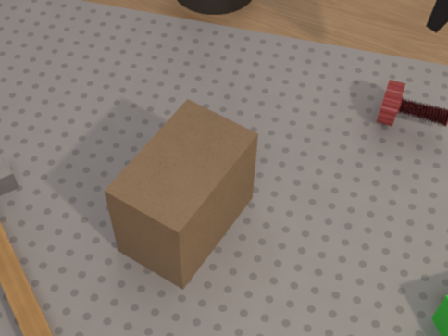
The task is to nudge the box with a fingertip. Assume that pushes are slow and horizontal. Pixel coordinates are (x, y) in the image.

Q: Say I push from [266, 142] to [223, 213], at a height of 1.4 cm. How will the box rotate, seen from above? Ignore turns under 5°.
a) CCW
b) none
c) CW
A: c
